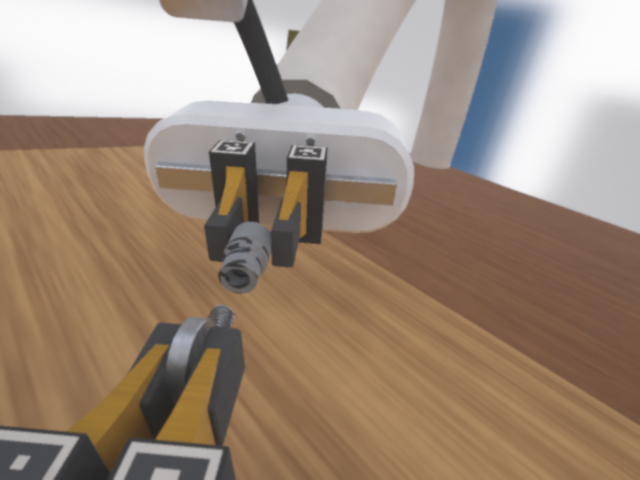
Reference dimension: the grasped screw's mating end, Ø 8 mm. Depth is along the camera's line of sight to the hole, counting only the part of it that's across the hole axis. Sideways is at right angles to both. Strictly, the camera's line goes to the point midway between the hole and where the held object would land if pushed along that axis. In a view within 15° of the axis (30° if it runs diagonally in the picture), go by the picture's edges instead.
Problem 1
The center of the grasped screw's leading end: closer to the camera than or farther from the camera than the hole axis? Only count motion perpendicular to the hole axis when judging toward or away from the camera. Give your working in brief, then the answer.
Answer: Tip at (223, 313), hole at (237, 279)
Gap along the axis ≈ 11.4 mm
Pushed straight in, it lands at (233, 289)
Its miss has a component of 11.3 px farther from the camera
Scale that way ≈ 2.16 px/mm
Offset = 11.3 / 2.16 = 5.2 mm
Final answer: farther
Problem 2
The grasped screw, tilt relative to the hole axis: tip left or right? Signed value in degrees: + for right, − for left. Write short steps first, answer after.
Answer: Tip at (223, 313)
10 mm back along its center line: (211, 337)
If it were straight, that would be at (214, 337)
The difference has a component of 2.5 px left
At about 3.43 px/mm, that's 2.5 / 3.43 = 0.7 mm
Its tail end leans asin(0.7 / 10) = 4° that way, so its tip points right
Final answer: 4
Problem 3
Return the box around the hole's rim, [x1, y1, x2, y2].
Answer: [224, 268, 250, 288]
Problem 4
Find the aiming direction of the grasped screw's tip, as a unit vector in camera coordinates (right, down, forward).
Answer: [0.15, -0.54, 0.83]
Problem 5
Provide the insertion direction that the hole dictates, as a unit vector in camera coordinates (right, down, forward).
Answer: [0.07, -0.55, 0.83]
